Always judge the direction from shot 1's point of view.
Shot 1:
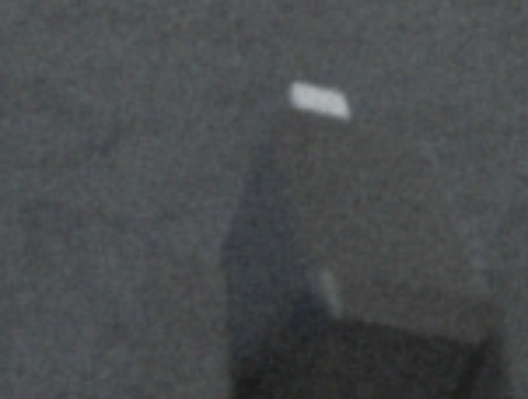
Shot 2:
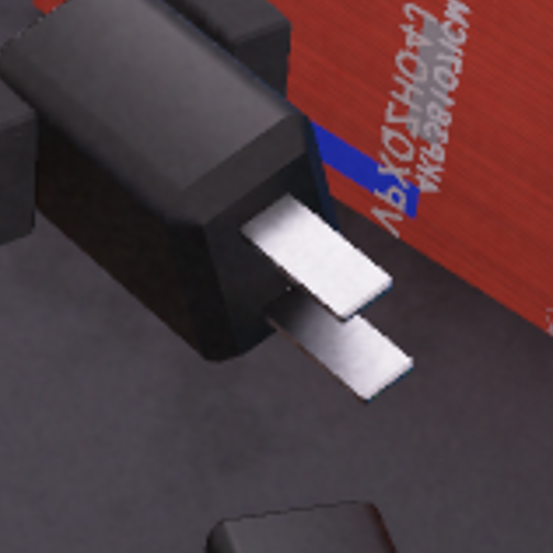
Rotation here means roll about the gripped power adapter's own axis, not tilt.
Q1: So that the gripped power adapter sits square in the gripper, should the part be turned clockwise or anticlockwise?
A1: anticlockwise
